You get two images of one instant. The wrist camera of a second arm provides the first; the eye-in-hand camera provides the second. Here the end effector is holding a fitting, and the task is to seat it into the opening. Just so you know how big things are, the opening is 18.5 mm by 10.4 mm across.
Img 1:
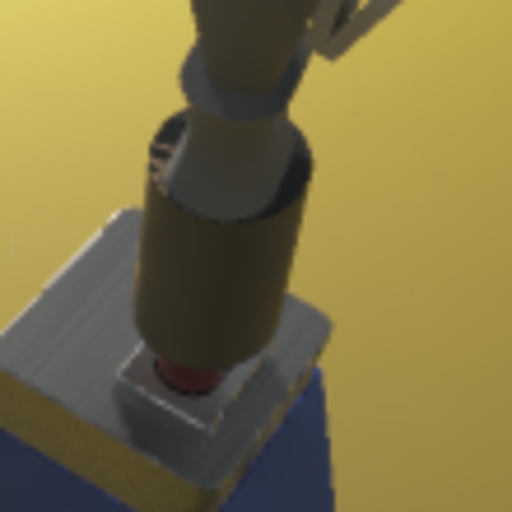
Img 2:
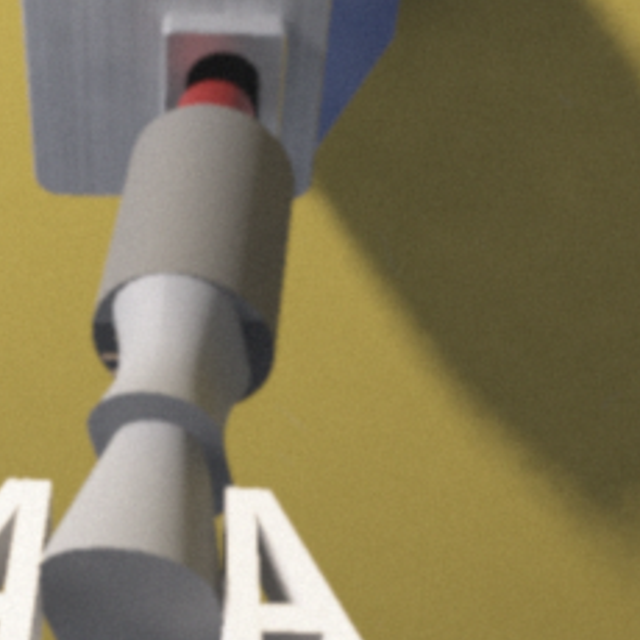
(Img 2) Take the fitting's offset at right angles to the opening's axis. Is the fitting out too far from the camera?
Yes
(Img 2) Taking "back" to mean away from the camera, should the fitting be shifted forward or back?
forward
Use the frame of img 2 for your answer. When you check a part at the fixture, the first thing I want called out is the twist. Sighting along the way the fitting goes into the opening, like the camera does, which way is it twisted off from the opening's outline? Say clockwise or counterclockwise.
counterclockwise
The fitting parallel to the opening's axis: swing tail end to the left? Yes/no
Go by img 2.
no
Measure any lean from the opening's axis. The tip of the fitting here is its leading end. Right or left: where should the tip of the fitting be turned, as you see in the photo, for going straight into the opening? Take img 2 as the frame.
left
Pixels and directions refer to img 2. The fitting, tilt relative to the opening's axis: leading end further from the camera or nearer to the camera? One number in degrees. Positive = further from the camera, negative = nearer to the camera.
-5
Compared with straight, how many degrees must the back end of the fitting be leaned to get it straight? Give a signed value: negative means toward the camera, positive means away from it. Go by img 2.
-5°
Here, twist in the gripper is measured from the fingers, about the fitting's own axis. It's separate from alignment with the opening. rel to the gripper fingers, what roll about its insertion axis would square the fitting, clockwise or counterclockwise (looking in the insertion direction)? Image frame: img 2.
clockwise
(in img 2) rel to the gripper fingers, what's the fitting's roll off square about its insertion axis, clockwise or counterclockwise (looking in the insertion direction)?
counterclockwise
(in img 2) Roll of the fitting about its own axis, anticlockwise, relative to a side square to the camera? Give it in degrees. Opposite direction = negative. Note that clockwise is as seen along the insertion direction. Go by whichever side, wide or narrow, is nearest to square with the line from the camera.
+17
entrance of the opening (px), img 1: (200, 355)
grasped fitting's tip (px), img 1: (199, 348)
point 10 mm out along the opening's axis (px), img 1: (217, 311)
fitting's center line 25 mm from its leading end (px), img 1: (219, 233)
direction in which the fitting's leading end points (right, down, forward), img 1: [-0.10, 0.70, 0.71]
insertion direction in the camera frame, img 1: [-0.24, 0.70, 0.67]
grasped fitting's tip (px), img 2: (221, 132)
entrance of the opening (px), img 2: (221, 109)
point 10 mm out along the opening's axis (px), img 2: (221, 151)
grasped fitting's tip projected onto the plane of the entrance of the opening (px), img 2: (221, 120)
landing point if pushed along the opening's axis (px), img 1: (195, 361)
